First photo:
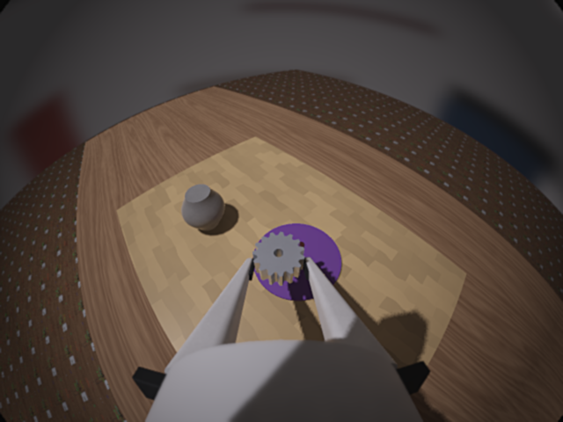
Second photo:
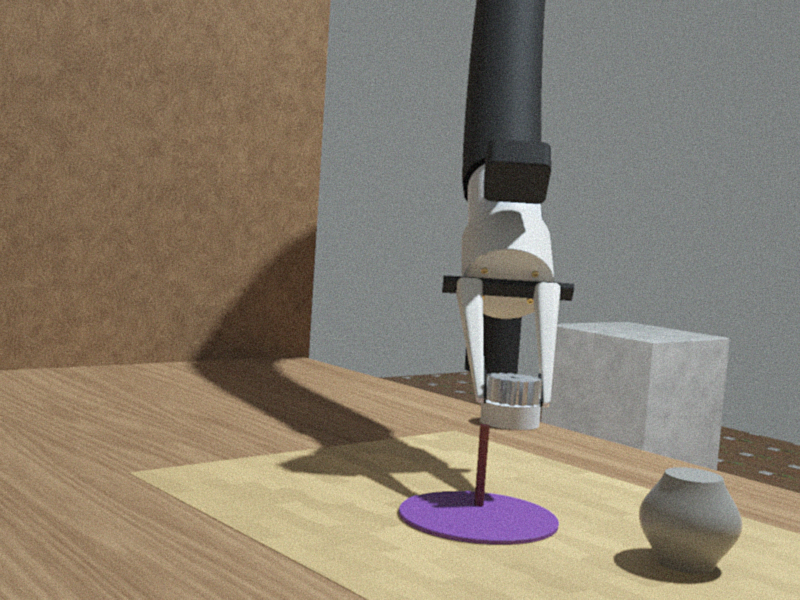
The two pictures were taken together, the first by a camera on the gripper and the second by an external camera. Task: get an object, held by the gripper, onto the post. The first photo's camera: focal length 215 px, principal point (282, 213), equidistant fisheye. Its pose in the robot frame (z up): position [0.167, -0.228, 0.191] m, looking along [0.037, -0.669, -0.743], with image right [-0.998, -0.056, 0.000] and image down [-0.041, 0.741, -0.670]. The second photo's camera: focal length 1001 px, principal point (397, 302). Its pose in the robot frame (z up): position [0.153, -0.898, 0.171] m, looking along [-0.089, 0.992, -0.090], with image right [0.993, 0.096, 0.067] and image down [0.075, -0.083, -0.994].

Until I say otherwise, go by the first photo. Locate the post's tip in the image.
(301, 244)
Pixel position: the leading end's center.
(278, 263)
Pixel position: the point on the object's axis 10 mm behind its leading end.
(278, 256)
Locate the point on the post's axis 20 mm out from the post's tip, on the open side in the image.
(303, 228)
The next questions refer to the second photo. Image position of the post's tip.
(484, 424)
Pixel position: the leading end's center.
(512, 401)
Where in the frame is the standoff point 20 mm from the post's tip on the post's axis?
(487, 391)
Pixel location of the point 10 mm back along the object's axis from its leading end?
(514, 384)
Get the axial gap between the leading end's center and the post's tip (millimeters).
10.9 mm
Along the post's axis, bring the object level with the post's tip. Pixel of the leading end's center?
(511, 419)
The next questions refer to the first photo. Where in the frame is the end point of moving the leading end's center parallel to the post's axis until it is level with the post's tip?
(279, 270)
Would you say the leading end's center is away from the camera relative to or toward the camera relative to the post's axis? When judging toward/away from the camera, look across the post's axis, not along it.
Toward
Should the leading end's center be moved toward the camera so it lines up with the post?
No
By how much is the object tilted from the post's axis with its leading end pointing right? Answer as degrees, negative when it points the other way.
0
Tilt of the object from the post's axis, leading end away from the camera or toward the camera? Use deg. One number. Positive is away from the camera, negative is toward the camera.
1
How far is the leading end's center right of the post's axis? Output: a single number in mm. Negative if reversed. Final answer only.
-15.2
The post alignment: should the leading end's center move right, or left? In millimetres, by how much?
Right, 15.2 mm
